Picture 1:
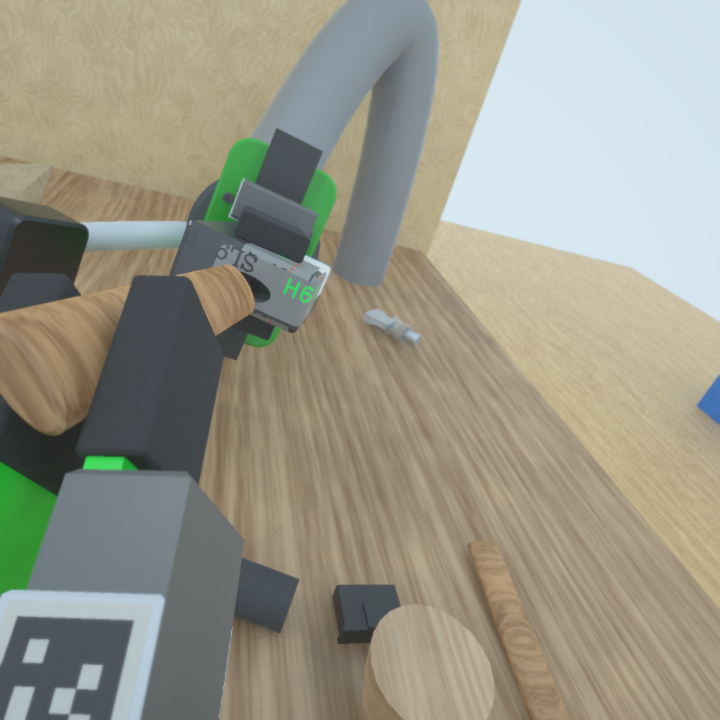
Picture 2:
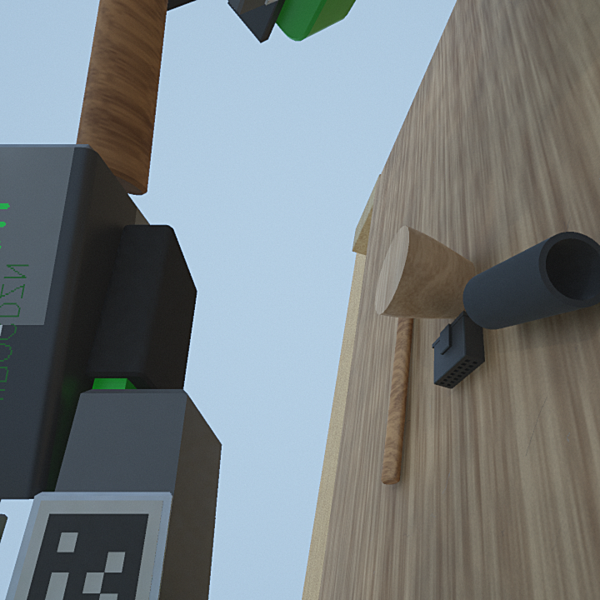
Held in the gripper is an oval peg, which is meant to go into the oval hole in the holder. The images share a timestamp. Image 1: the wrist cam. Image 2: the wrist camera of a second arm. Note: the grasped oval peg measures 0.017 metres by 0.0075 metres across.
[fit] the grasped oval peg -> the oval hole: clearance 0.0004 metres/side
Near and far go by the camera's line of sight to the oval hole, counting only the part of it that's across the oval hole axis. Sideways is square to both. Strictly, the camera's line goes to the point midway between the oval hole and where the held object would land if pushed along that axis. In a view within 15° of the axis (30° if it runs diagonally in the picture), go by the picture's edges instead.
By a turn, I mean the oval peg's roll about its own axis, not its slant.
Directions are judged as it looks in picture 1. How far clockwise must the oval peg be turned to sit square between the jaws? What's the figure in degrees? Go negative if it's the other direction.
28

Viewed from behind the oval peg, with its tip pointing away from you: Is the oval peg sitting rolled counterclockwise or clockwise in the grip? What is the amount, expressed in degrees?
counterclockwise, 28 degrees

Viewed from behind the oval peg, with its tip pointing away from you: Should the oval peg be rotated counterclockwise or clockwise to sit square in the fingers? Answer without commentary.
clockwise

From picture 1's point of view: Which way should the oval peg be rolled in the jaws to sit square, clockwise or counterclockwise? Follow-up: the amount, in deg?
clockwise, 28 degrees

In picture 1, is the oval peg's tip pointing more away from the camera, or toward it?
away
